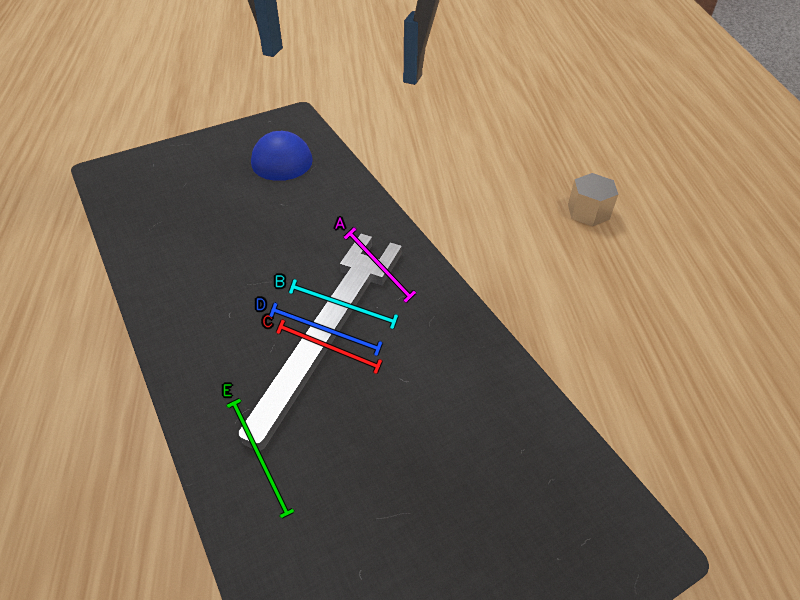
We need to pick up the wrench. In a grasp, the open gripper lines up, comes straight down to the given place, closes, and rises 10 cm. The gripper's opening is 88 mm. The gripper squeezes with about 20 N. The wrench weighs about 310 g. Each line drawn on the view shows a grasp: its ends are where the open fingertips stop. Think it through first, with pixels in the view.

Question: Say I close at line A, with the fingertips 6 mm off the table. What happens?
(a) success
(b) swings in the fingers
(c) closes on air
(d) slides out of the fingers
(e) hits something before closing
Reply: Open fingertips: (350, 233) and (409, 296)
Way in: clear.
The fingers overlap it by 4 mm from their tips.
Width at the pads: 48 mm
Once gripped, the pads press on it about 20° from head-on.
Weight: about 310 g
Center of mass: (330, 321), 73 mm horizontally from the middle of where it's gripped
That's more twist than the pads can resist.
Answer: b
